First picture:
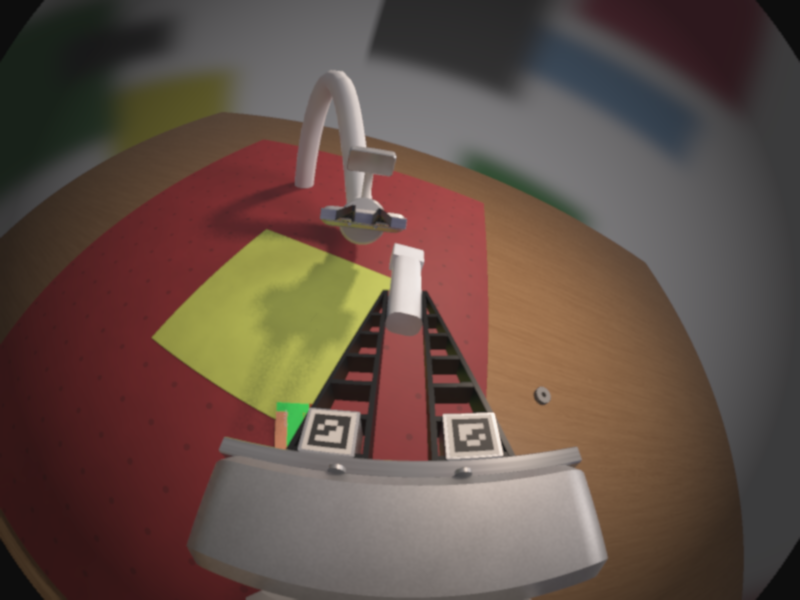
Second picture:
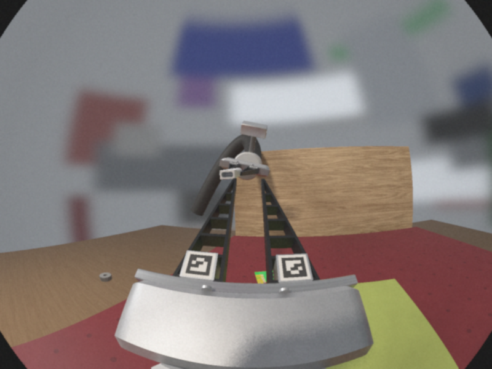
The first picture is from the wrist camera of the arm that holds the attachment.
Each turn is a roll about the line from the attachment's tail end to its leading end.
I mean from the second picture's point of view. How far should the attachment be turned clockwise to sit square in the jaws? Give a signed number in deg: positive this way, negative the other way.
15
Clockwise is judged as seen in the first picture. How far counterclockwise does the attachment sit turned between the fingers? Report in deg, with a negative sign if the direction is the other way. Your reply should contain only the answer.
-15
